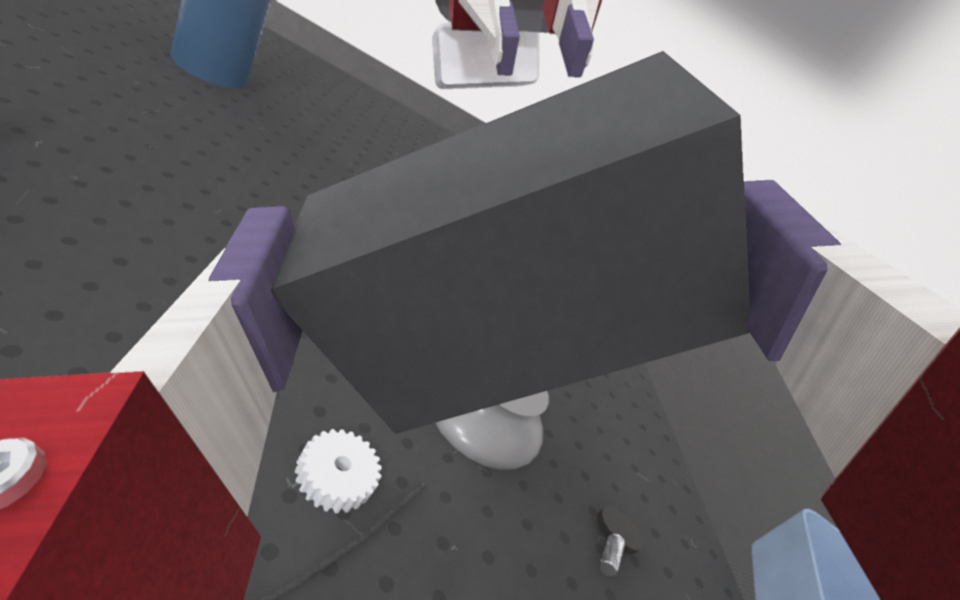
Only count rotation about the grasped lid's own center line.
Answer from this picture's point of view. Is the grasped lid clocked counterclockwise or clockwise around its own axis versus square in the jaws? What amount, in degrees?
counterclockwise, 20 deg
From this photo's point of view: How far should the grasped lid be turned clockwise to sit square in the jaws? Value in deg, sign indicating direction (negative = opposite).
20
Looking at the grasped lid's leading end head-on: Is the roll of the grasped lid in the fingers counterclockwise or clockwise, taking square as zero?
clockwise
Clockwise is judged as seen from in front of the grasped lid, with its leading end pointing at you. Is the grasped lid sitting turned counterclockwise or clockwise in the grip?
clockwise
